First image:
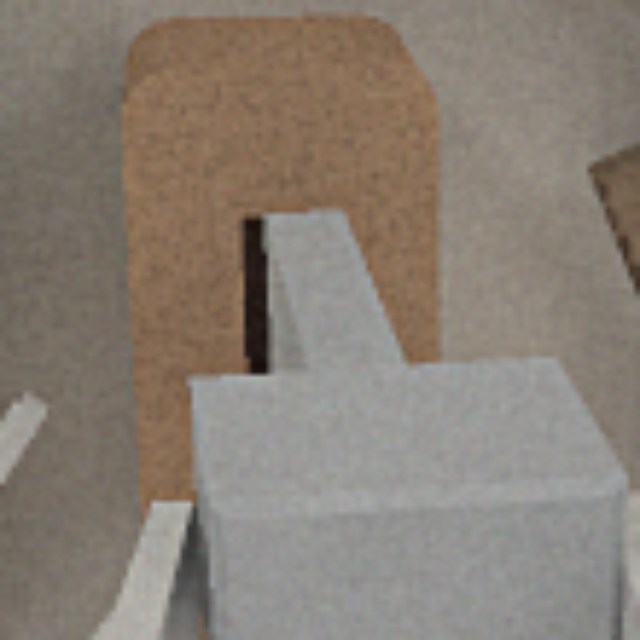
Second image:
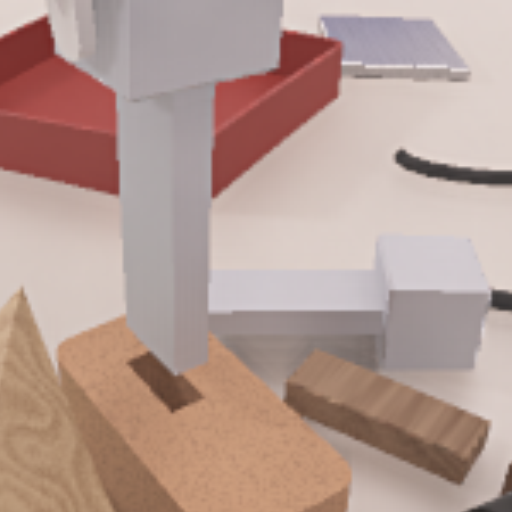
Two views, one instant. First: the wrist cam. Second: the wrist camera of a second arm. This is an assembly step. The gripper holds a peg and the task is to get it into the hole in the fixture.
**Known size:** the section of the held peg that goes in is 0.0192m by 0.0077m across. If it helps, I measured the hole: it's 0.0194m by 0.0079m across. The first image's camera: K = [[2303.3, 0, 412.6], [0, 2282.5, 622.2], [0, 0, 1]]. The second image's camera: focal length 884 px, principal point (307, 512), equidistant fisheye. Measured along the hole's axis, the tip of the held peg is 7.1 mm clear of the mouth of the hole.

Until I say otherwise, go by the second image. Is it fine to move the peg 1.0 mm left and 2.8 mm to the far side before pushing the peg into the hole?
Not yet. That move goes the wrong way. Swing the peg's back end 2 deg left, pivoting on its leading end. Move the peg 1.0 mm left and 2.8 mm to the near side. Then guide it straight in.

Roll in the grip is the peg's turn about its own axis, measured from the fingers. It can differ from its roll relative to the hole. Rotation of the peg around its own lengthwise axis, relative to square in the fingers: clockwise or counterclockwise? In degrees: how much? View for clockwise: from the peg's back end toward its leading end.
0 deg

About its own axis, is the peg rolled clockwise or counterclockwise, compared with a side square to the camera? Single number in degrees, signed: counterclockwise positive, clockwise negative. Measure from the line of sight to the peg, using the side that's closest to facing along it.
30
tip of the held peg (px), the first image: (307, 306)
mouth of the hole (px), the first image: (282, 307)
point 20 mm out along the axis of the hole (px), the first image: (293, 363)
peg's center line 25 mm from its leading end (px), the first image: (331, 384)
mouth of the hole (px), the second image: (164, 379)
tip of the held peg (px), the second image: (166, 343)
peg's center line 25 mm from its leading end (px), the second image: (164, 240)
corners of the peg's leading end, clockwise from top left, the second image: (126, 326), (158, 313), (207, 362), (175, 375)
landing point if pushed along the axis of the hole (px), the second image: (168, 370)
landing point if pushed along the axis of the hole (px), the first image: (303, 288)

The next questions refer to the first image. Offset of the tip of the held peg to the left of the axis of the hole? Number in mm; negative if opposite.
-2.5

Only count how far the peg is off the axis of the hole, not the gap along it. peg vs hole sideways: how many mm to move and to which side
2.5 mm, left
